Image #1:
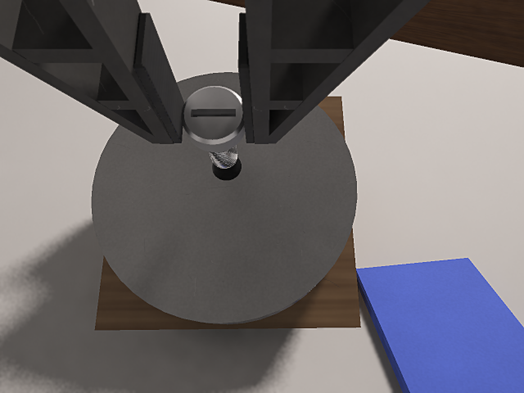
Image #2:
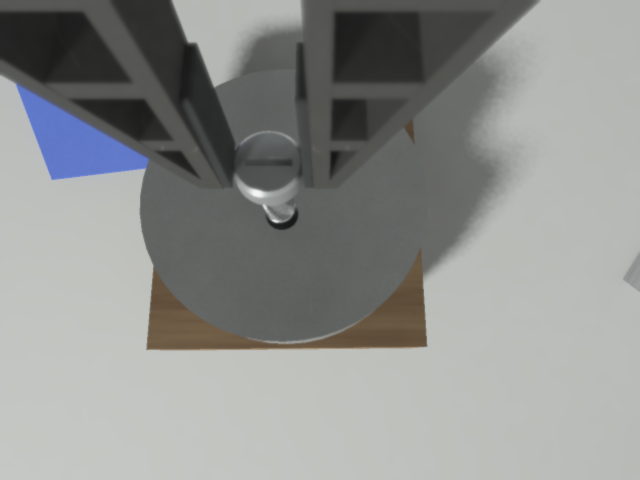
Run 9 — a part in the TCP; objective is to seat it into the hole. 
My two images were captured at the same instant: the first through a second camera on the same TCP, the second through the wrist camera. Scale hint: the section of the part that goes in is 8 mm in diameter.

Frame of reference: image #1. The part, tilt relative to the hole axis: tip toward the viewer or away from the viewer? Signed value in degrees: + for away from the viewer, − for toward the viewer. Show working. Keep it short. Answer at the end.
Tip at (224,156)
20 mm back along its center line: (216,126)
If it were straight, that would be at (215,123)
The difference has a component of 3.3 px toward the viewer
At about 3.55 px/mm, that's 3.3 / 3.55 = 0.9 mm
Its tail end leans asin(0.9 / 20) = 3° that way, so its tip points away from the viewer
Final answer: 3
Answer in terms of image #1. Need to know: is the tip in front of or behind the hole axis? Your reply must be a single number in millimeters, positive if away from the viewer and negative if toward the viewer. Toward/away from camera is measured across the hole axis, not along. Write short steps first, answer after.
Image #1: tip at (224,156), hole at (226,166)
Image #2: tip at (280,209), hole at (282,214)
Let g be the gap along the axis, d the offset away from image #1's camera, and s the offset to the right in image #1
s ≈ 0.2 mm
In image #1 it looks 3.0 mm out along the axis: 0.4 g + 0.92 d = 3.0
In image #2 it looks 1.4 mm out along the axis: 0.32 g - 0.95 d - 0.01 s = 1.4
Solving: g = 6.1 mm, d = 0.6 mm
Final answer: 0.6
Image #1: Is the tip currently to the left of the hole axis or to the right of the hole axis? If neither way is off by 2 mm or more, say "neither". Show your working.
Tip at (224,156), hole at (226,166)
Gap along the axis ≈ 6.3 mm
Pushed straight in, it lands at (226,165)
Its miss has a component of 0.5 px to the right
Scale that way ≈ 3.22 px/mm
Offset = 0.5 / 3.22 = 0.2 mm
Final answer: neither
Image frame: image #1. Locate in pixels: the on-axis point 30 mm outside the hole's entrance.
(213,118)
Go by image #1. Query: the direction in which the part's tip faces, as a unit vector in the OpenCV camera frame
[0.00, 0.28, 0.96]
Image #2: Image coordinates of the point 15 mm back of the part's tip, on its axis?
(273,185)
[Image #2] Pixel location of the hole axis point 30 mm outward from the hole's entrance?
(271,170)
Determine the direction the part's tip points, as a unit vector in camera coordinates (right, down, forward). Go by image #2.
[0.00, 0.28, 0.96]
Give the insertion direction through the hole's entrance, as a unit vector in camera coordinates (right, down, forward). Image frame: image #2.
[-0.01, 0.24, 0.97]
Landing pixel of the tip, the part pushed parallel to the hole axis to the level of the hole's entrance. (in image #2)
(282,216)
